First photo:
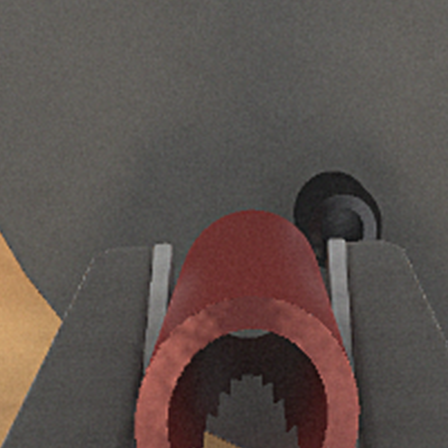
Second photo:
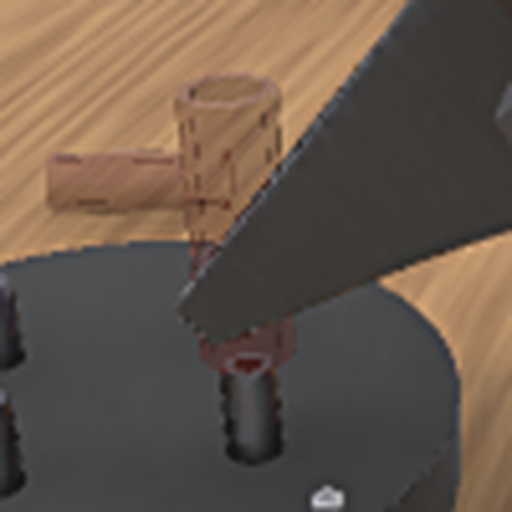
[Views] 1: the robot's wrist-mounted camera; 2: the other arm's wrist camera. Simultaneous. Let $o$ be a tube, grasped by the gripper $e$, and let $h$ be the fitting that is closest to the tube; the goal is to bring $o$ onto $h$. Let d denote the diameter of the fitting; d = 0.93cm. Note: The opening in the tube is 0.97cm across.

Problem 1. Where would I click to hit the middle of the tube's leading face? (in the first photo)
(250, 283)

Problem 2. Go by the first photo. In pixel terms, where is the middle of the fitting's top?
(342, 230)

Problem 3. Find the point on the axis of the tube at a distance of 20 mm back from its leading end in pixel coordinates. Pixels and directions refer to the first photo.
(249, 334)

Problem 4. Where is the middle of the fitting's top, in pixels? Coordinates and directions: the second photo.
(248, 364)

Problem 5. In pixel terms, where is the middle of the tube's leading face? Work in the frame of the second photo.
(247, 352)

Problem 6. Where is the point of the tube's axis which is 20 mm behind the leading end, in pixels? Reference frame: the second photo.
(237, 226)

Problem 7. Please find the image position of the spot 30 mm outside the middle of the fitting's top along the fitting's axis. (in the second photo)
(232, 182)

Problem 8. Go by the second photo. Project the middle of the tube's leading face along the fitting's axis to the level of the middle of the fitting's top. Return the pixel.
(251, 399)

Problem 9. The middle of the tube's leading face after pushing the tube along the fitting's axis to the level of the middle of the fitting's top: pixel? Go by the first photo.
(250, 268)

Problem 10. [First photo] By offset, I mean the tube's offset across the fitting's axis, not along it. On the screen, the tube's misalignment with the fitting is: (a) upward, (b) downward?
(b) downward

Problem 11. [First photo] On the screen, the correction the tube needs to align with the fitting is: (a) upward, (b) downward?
(a) upward
